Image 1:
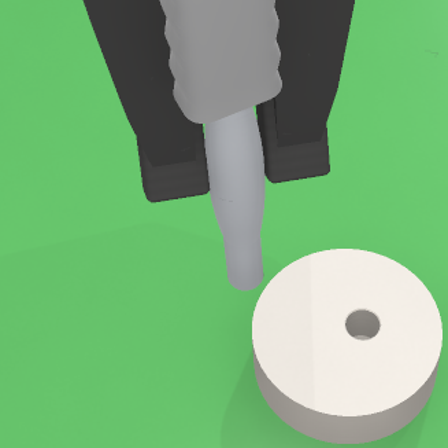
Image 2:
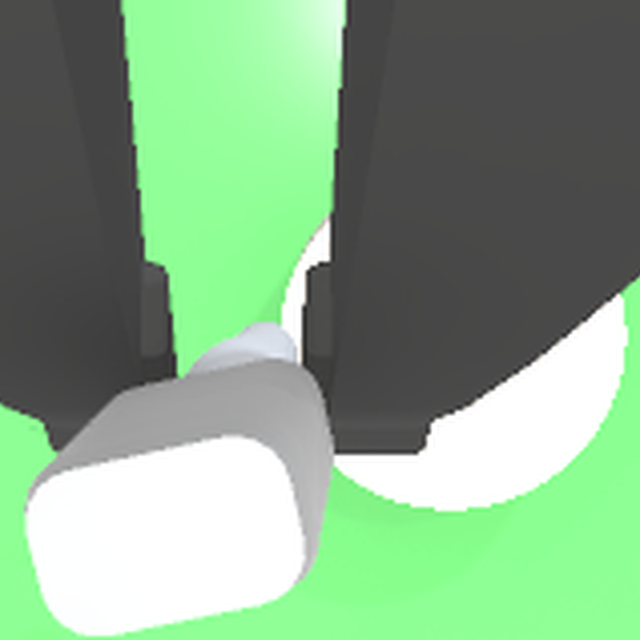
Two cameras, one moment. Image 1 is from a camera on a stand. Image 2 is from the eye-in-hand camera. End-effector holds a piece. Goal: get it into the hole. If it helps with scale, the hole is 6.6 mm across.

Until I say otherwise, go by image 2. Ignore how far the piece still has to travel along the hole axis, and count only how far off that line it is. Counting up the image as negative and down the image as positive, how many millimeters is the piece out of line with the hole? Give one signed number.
-2 mm
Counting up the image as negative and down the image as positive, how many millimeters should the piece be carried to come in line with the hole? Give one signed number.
+2 mm
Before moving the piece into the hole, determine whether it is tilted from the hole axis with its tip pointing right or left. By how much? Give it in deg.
0°
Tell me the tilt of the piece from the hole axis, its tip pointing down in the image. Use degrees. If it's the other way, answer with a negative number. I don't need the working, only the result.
4
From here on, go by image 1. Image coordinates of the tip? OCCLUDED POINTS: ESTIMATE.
[245, 276]
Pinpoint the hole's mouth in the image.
[362, 324]
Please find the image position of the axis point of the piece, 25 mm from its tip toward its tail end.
[237, 189]
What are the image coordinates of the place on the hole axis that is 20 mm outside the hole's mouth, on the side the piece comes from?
[366, 269]
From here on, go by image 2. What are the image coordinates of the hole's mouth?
[482, 341]
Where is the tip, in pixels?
[265, 354]
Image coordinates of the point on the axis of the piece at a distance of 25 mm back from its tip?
[244, 393]
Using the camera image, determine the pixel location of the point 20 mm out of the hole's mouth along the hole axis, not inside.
[492, 378]
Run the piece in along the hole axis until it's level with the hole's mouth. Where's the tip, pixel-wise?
[278, 315]
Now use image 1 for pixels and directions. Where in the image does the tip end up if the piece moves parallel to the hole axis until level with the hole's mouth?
[250, 336]
